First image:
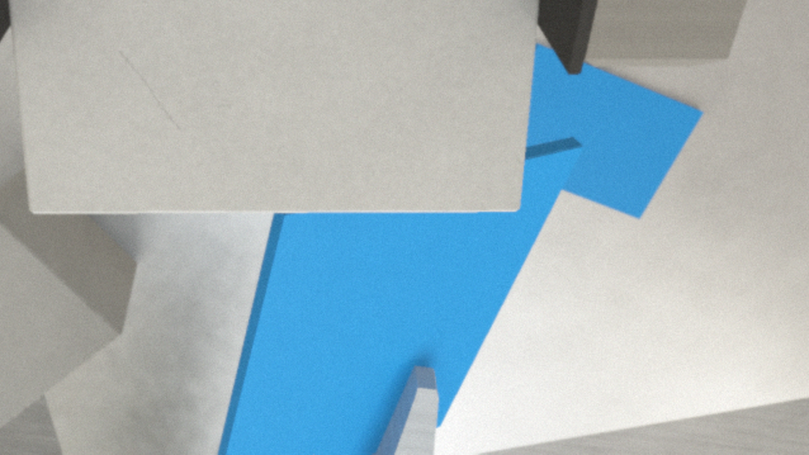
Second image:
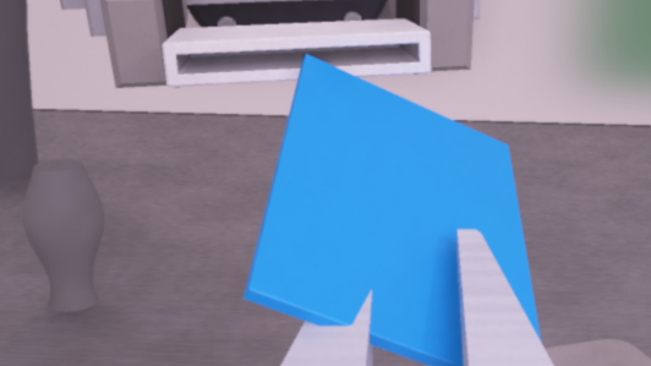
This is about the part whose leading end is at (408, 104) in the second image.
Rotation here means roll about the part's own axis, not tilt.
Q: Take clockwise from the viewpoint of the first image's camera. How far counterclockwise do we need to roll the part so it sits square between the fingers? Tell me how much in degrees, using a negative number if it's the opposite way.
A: -27
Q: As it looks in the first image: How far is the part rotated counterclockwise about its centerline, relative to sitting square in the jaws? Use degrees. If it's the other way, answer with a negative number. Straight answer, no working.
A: 27
